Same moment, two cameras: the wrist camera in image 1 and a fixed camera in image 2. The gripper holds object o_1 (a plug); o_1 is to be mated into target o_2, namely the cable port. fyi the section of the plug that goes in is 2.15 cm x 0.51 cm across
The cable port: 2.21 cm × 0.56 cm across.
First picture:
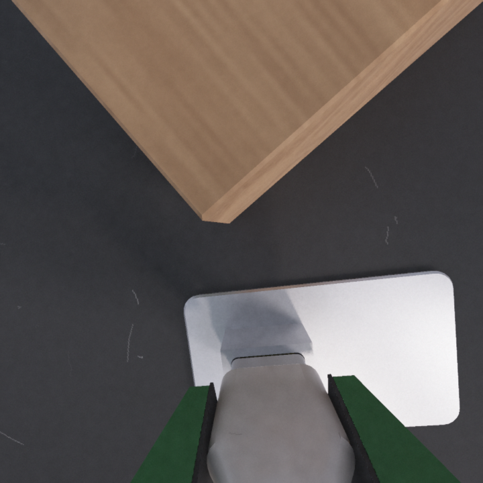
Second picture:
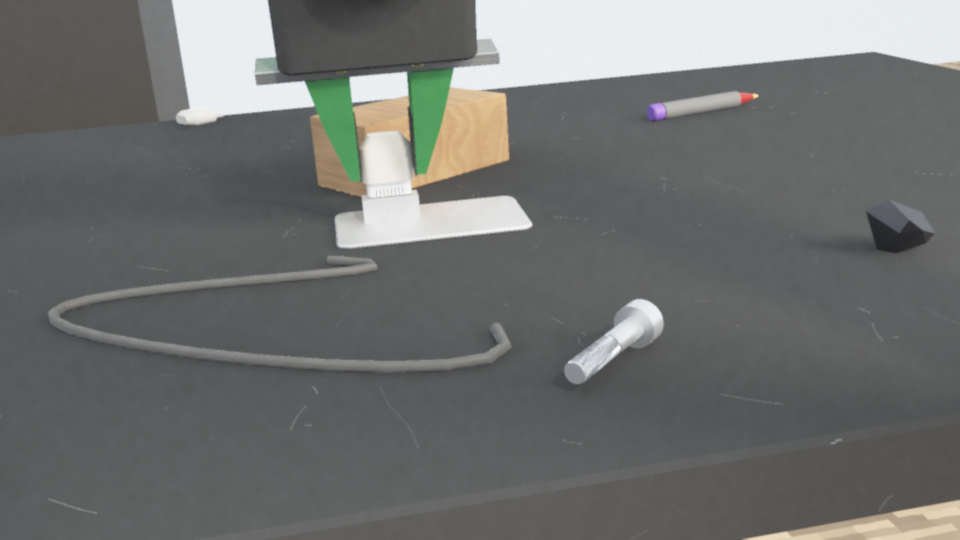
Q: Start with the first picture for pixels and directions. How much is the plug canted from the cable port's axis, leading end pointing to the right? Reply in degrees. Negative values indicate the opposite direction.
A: 0
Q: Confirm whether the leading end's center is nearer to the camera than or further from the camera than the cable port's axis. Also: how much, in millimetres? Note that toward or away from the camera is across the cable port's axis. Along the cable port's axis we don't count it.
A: nearer, 0.1 mm
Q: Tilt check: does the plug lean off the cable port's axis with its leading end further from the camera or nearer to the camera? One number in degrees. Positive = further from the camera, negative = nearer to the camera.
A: 0
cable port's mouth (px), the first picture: (267, 363)
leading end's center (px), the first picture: (267, 364)
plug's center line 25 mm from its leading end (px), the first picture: (279, 462)
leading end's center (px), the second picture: (389, 194)
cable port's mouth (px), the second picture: (389, 195)
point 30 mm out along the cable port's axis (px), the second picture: (383, 135)
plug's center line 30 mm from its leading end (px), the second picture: (383, 135)
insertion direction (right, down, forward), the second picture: [0.06, 0.94, 0.35]
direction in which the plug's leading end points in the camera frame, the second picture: [0.06, 0.94, 0.34]
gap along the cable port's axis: 0.2 mm
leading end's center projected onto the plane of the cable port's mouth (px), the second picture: (389, 195)
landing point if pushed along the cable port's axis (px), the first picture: (267, 363)
